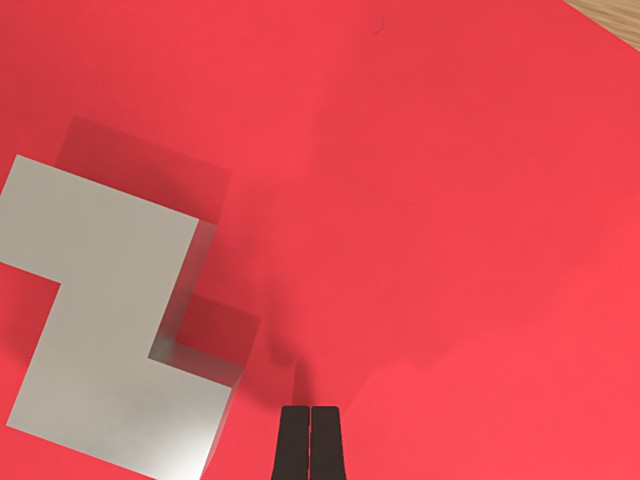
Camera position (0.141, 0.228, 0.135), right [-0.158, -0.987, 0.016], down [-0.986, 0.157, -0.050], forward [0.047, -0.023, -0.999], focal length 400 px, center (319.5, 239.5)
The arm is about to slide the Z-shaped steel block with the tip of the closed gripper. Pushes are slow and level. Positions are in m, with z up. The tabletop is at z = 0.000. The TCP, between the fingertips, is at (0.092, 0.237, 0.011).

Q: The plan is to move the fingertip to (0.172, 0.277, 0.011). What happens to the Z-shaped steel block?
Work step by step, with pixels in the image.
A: The push goes from (310, 426) to (143, 187).
In the image, it goes mostly up.
The center of mass is at (122, 315).
The push's line passes right of the center of mass.
Pushing up, right of the center of mass, turns it counterclockwise.
Answer: It slides, and turns counterclockwise by about 40° (seen from above).
